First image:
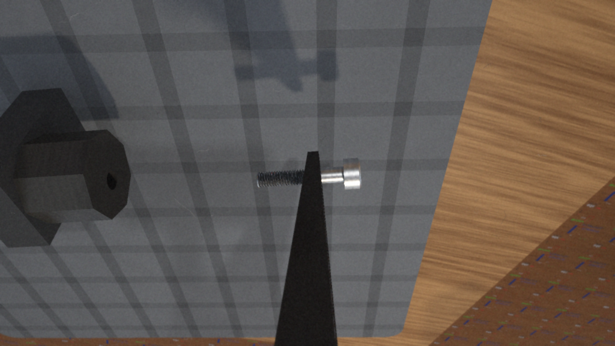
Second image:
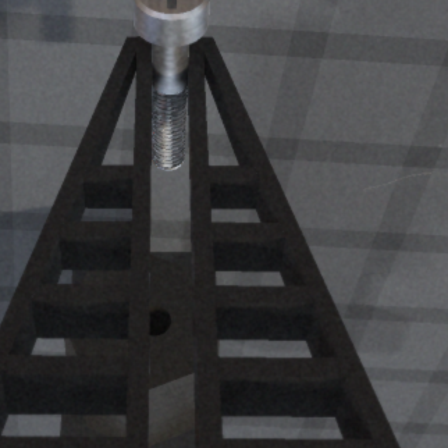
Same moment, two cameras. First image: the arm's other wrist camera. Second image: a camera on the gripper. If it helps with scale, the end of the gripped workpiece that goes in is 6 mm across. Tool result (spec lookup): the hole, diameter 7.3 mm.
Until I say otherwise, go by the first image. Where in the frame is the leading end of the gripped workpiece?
(258, 179)
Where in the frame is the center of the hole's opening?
(111, 180)
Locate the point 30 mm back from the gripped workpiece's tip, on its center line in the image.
(338, 174)
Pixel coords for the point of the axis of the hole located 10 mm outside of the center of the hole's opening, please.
(137, 178)
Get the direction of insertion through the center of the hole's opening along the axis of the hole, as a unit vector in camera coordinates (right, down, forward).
[-0.99, 0.07, 0.08]
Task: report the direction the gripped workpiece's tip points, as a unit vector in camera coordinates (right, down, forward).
[-0.99, 0.07, 0.08]
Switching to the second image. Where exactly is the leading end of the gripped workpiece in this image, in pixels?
(168, 158)
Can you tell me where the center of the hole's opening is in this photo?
(154, 320)
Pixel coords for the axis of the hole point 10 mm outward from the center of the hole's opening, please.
(154, 294)
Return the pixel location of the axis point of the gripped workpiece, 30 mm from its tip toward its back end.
(170, 30)
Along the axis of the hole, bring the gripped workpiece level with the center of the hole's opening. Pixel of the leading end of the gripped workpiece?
(164, 332)
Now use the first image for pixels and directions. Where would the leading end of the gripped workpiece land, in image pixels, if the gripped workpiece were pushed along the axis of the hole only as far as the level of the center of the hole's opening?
(111, 189)
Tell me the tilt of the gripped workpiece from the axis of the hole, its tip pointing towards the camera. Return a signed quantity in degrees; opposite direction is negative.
0.0
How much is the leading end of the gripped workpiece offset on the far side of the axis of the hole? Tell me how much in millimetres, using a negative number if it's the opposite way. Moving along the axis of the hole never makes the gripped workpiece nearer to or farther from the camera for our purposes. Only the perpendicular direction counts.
0
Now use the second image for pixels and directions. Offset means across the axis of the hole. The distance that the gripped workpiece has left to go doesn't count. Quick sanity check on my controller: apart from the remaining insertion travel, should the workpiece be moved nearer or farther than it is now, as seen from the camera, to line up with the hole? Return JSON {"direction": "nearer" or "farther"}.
{"direction": "farther"}
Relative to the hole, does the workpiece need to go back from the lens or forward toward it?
Back from the lens, 3 mm.
